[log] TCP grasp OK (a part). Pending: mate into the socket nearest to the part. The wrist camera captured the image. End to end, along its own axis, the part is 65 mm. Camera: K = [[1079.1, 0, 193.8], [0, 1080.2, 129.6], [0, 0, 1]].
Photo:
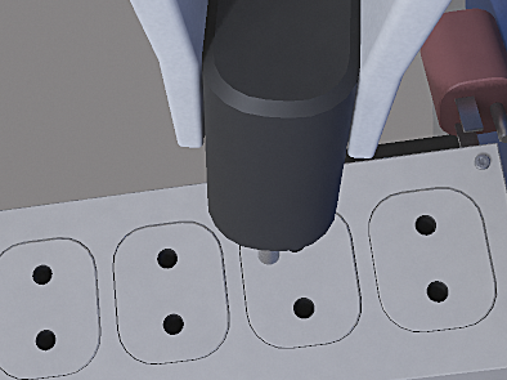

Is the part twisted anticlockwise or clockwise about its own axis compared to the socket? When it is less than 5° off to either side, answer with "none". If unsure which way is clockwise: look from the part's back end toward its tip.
clockwise

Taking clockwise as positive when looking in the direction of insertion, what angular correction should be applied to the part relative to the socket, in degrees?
-10°

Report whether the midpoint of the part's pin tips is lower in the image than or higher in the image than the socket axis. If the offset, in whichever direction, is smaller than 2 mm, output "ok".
lower

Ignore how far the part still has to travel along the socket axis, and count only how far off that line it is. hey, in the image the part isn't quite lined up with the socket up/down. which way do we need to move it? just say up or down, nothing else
up

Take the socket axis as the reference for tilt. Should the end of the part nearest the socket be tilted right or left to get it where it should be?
right

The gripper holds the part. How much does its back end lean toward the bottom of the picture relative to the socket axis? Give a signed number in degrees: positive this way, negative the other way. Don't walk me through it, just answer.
-14

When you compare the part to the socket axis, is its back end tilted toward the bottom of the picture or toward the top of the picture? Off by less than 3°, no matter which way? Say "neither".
up
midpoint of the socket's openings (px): [299, 274]
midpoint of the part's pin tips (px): [271, 214]
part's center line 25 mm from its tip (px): [275, 150]
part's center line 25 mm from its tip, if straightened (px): [261, 179]
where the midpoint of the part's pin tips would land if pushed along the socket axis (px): [292, 293]
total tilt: 15°
